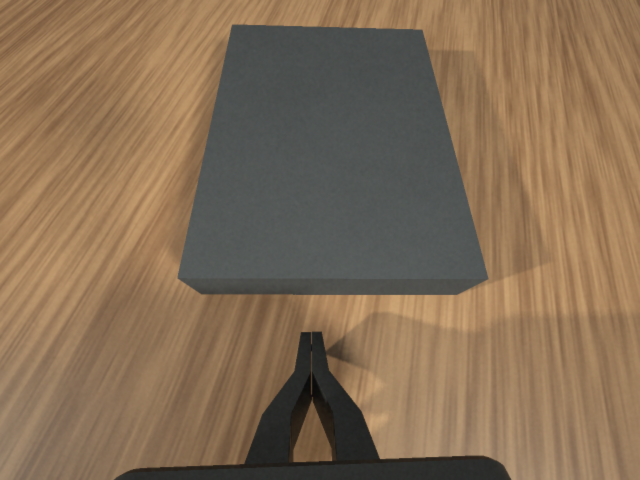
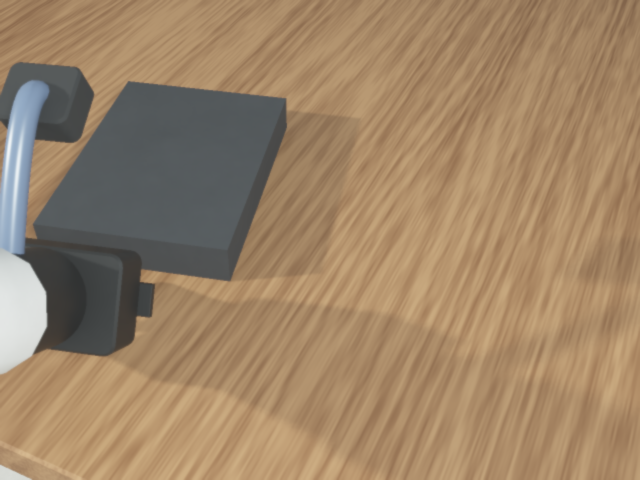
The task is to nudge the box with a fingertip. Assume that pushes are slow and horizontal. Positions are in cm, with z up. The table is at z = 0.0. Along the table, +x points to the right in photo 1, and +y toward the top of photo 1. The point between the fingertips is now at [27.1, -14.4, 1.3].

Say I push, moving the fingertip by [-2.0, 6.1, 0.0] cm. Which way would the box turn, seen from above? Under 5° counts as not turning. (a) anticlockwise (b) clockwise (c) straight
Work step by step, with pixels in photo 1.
The push goes from [311, 346] to [276, 228].
In photo 1, it goes mostly up.
The center of mass is at [329, 141].
The push's line passes left of the center of mass.
Pushing up, left of the center of mass, turns it clockwise.
Answer: b

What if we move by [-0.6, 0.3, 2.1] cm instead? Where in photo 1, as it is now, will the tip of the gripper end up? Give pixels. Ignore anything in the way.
[297, 336]

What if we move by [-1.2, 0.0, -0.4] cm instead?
[285, 346]

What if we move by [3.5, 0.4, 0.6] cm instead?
[387, 336]

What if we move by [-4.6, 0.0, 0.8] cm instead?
[205, 345]
